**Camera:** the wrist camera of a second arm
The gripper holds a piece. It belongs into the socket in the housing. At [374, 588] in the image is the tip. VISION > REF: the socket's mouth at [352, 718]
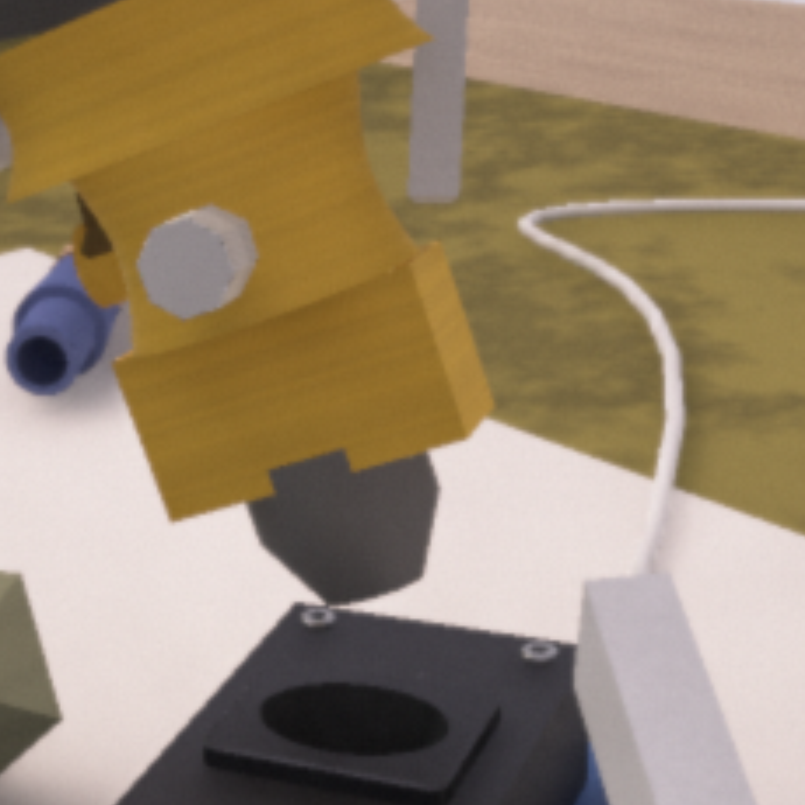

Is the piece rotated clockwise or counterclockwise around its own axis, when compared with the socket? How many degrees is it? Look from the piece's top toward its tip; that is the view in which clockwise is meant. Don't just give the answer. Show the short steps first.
Across its tip, its midline runs from [327, 600] to [422, 576]
Matched to the socket, that would run from [328, 598] to [421, 578]
So it's rolled about 7° counterclockwise
Answer: 7° counterclockwise
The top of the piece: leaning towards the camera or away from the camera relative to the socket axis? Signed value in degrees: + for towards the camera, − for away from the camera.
-12
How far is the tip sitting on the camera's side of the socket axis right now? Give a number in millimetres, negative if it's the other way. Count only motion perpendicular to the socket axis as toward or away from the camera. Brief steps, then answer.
Tip at [374, 588], socket at [352, 718]
Gap along the axis ≈ 12.8 mm
Pushed straight in, it lands at [375, 681]
Its miss has a component of 36.6 px away from the camera
Scale that way ≈ 4.01 px/mm
Offset = 36.6 / 4.01 = 9.1 mm
Answer: -9.1
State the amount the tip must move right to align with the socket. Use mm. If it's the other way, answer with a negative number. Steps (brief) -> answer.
Tip at [374, 588], socket at [352, 718]
Gap along the axis ≈ 12.8 mm
Pushed straight in, it lands at [375, 681]
Its miss has a component of 23.4 px right
Scale that way ≈ 8.24 px/mm
Offset = 23.4 / 8.24 = 2.8 mm
Answer: -2.8
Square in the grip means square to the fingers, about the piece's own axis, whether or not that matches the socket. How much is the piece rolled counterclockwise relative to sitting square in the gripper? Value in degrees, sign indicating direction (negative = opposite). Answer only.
-14
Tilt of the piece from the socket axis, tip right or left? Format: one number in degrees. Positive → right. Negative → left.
18
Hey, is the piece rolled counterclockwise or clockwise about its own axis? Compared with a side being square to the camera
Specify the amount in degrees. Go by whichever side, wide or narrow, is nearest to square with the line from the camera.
20° clockwise
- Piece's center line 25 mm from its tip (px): [306, 395]
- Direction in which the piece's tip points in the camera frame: [0.35, 0.91, 0.22]
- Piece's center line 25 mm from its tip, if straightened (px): [371, 394]
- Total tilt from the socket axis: 21°
